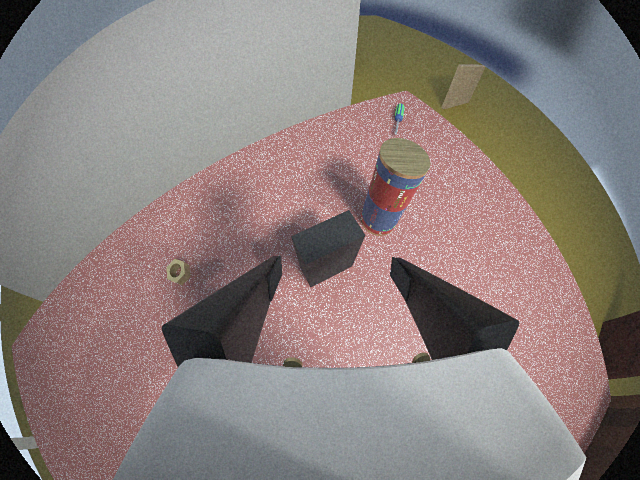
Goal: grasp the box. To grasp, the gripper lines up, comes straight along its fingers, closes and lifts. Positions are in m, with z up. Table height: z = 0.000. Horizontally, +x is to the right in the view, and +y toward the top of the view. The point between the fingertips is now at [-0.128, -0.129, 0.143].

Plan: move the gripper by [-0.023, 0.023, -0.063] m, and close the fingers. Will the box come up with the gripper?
No

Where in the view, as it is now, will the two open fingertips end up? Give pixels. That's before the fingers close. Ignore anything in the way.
[270, 261] and [346, 263]
